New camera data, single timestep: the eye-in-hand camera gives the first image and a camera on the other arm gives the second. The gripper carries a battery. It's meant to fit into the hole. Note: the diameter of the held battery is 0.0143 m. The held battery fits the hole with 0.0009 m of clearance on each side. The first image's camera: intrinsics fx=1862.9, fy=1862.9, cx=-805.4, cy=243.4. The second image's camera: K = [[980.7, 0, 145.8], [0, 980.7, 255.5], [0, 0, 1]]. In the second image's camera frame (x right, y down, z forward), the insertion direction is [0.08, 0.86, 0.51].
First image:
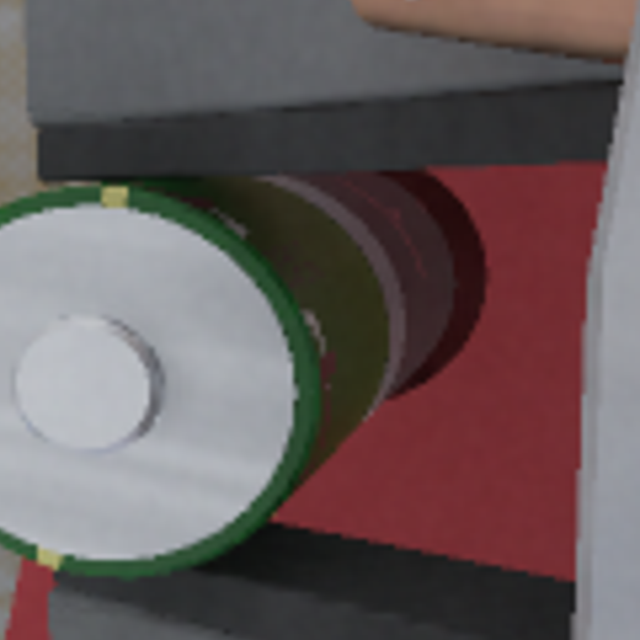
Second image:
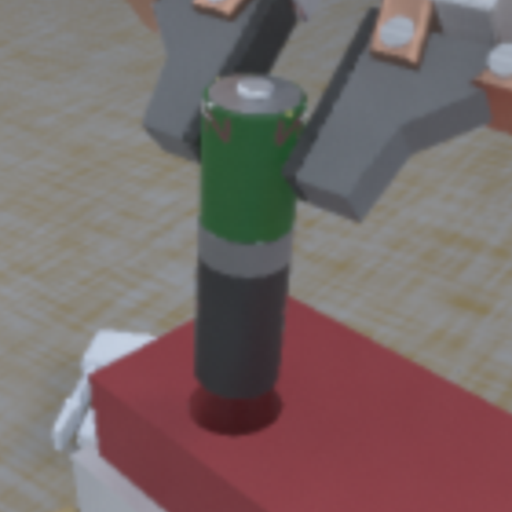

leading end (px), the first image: [305, 281]
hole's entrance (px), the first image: [325, 274]
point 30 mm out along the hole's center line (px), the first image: [230, 255]
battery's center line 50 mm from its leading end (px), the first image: [90, 383]
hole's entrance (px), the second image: [234, 404]
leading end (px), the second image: [236, 371]
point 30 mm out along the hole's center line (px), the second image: [228, 252]
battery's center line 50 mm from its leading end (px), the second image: [255, 93]
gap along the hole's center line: 7.3 mm
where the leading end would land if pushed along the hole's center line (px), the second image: [237, 406]
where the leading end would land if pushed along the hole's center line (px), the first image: [324, 285]
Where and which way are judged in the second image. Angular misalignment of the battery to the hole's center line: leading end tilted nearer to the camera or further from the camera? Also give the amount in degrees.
further, 3°
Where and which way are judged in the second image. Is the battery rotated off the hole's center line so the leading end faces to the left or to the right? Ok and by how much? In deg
left, 5°
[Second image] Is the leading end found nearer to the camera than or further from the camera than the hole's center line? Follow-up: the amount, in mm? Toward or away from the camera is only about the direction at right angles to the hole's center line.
nearer, 0.4 mm
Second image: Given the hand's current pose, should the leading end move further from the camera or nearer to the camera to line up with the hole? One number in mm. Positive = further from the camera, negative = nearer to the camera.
0.4
